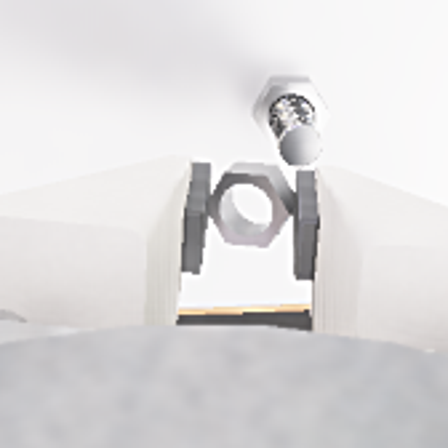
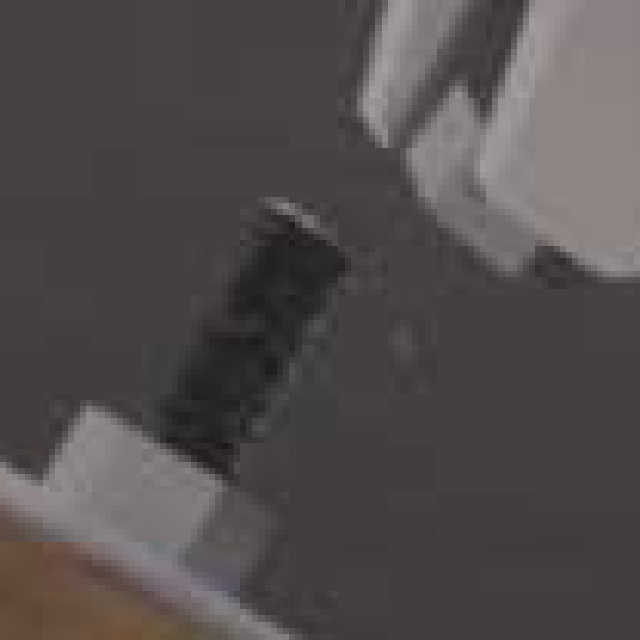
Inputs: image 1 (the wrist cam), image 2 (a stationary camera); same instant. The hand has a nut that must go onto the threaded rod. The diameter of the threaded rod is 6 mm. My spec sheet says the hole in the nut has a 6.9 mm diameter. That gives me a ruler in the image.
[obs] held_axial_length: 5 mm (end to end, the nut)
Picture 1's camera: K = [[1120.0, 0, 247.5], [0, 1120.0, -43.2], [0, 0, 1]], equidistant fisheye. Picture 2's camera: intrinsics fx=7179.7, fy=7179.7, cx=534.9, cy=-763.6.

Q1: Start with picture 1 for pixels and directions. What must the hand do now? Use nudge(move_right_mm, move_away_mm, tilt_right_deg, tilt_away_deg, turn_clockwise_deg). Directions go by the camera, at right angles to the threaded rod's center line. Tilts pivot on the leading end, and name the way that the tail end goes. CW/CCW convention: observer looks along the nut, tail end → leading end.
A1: nudge(6.6, -4.3, 20, 6, 0)
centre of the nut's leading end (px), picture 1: (258, 197)
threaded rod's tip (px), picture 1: (300, 146)
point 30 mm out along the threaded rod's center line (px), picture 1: (324, 234)
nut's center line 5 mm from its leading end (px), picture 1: (246, 210)
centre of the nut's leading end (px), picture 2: (488, 228)
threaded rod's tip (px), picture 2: (318, 226)
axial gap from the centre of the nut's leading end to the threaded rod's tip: 4 mm
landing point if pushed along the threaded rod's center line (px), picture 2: (447, 298)
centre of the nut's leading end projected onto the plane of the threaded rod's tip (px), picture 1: (256, 187)

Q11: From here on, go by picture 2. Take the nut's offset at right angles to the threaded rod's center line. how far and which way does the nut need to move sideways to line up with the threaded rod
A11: 7 mm left

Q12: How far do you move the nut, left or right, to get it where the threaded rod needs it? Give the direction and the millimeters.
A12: 7 mm left
